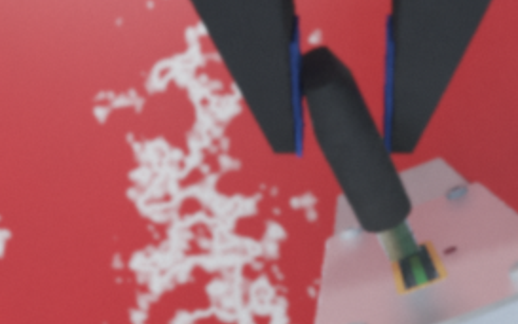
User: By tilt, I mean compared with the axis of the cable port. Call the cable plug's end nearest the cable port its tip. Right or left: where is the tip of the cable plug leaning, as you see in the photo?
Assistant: right

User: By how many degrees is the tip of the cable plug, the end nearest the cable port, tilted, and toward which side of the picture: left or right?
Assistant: 4.3° to the right

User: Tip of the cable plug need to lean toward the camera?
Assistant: Yes

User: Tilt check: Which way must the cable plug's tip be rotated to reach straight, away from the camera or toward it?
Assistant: The tip must be rotated 24.2° toward the camera.

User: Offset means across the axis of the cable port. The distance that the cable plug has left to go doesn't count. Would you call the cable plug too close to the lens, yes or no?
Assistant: No

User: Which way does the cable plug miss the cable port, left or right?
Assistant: left
